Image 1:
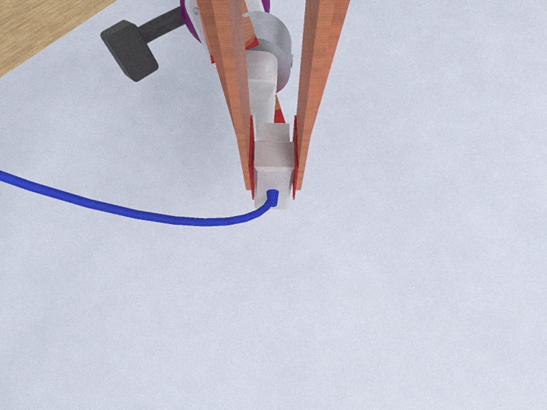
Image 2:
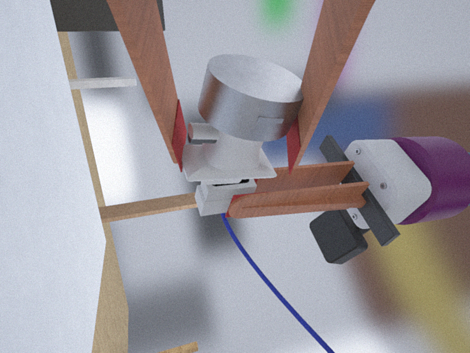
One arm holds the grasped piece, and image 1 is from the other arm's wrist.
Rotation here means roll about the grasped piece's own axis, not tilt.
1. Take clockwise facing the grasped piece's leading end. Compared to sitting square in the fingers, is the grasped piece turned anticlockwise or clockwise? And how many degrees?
21° clockwise

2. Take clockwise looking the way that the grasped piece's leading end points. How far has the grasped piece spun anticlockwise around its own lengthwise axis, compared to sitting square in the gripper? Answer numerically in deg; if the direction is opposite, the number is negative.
21

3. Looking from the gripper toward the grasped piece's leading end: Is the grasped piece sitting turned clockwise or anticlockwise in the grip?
Anticlockwise
